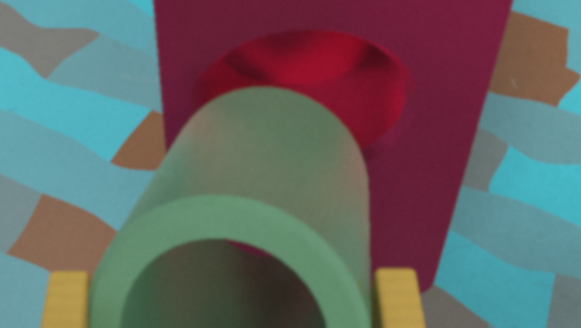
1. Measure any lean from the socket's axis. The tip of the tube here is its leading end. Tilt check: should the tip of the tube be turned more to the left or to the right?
left

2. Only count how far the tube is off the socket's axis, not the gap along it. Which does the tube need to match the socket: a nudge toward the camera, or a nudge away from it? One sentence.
It needs a nudge toward the camera.

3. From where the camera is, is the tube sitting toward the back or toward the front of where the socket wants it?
back

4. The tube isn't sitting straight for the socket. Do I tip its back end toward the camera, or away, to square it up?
Away

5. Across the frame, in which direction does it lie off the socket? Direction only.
left

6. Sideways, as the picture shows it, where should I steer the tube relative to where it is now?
Further right
